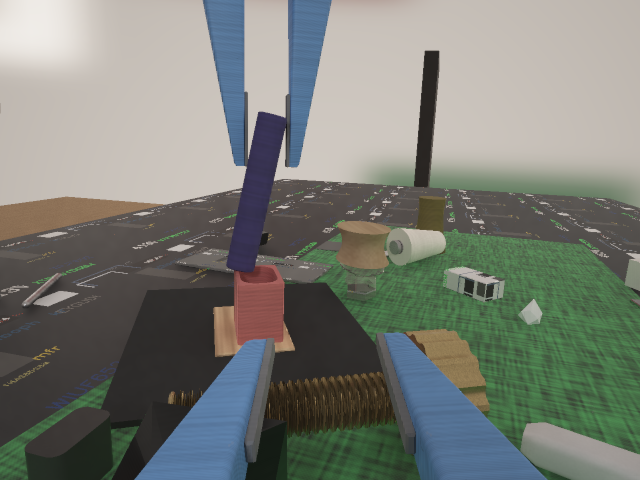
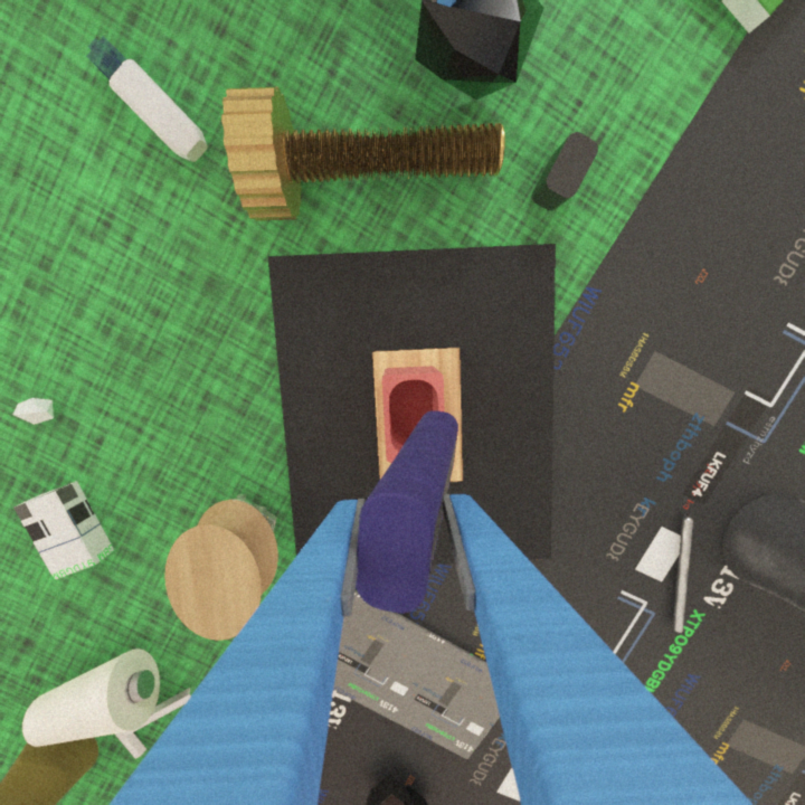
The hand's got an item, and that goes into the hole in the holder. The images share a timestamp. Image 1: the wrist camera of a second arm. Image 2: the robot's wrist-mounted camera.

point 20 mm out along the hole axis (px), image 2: [416, 429]
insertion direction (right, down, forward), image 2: [-0.02, -0.17, 0.99]
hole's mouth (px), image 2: [414, 418]
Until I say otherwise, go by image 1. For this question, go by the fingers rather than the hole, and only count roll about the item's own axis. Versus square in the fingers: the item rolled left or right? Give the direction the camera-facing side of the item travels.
left
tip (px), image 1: [240, 265]
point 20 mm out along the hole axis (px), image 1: [258, 241]
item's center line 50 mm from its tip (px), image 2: [419, 487]
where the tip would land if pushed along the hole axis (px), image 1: [240, 269]
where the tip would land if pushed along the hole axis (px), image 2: [436, 442]
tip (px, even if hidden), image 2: [436, 443]
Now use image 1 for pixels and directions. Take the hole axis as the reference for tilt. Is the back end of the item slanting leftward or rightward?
It slants rightward.
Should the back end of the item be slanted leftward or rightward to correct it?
It should be slanted leftward.
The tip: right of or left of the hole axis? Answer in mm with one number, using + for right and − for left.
-10
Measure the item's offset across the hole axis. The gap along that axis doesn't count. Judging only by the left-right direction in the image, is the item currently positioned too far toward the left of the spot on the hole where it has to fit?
Yes
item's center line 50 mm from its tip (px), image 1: [258, 184]
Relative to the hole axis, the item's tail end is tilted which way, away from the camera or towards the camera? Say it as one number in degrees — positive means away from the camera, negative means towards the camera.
1.2
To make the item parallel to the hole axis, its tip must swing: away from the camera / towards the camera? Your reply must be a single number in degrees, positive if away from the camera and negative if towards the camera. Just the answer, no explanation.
1.2
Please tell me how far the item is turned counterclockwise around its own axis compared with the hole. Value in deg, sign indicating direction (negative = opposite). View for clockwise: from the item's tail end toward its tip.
-8.3
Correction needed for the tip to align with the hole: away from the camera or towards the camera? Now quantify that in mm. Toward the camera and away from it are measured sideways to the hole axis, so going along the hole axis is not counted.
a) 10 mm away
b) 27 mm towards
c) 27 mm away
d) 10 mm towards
d
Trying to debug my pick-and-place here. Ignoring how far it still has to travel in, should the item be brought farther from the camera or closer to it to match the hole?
Closer
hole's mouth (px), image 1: [257, 274]
